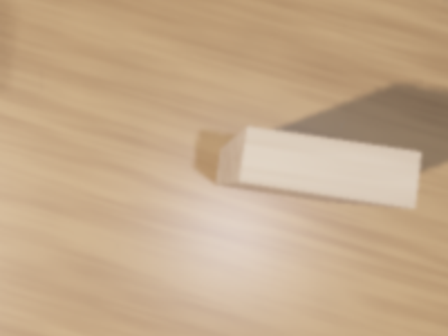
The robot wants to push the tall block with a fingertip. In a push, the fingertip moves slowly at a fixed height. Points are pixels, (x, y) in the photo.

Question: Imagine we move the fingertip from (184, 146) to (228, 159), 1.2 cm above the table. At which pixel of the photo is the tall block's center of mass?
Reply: (296, 172)

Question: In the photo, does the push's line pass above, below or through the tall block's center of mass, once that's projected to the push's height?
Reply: Through it

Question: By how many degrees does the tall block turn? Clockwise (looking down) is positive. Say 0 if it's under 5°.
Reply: 0
